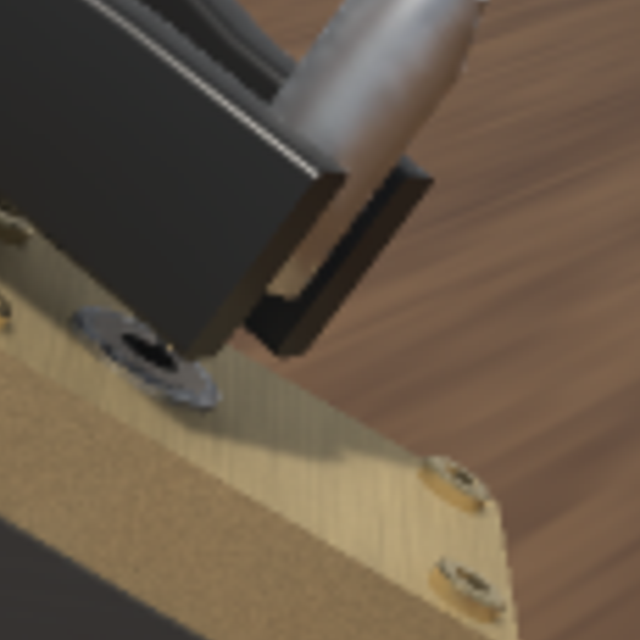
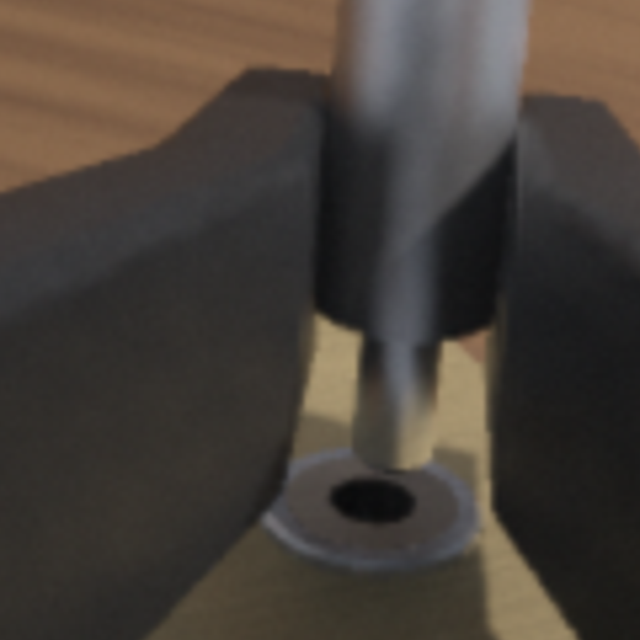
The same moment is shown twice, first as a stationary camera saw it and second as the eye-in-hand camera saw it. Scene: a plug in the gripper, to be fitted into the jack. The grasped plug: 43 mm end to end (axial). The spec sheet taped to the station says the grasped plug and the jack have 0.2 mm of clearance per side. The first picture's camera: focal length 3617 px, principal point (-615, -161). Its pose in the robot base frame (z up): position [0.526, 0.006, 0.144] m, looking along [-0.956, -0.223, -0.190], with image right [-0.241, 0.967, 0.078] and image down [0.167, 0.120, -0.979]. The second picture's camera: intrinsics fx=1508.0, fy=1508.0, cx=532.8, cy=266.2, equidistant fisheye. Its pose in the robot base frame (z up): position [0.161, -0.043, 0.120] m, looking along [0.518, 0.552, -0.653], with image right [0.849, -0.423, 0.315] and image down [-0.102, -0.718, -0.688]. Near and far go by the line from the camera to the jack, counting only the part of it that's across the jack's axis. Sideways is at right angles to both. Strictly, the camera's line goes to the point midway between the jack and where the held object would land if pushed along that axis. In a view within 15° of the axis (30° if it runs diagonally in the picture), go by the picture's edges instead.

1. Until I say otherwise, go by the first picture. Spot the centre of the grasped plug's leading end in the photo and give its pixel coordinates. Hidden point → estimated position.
(173, 350)
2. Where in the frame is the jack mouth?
(149, 352)
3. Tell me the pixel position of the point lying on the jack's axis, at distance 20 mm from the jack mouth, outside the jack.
(263, 171)
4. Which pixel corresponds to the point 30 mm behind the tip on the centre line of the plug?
(366, 87)
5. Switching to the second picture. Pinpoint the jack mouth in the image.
(372, 500)
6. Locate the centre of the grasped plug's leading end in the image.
(390, 461)
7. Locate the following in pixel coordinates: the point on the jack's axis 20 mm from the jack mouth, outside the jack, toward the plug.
(397, 221)
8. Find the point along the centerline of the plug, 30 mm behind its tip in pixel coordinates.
(432, 18)
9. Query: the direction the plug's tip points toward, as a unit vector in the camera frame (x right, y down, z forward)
[-0.11, 0.94, 0.32]
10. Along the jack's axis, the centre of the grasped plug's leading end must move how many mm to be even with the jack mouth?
1.9 mm
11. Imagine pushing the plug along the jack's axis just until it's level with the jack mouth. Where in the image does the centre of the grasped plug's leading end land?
(388, 485)
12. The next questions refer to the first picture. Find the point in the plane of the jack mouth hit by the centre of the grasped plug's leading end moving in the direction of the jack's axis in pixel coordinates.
(162, 367)
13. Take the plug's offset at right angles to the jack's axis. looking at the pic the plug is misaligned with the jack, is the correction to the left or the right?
to the left
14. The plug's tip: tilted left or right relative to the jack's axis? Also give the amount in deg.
Left, 3.6 deg
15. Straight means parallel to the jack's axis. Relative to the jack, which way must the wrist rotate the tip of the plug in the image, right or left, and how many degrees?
Right, 3.6 degrees
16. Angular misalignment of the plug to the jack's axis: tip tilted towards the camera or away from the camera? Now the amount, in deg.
Away, 1.3 deg
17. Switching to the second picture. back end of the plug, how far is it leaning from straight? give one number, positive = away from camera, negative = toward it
+3.8°
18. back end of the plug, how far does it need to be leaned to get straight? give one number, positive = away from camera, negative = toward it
-3.8°
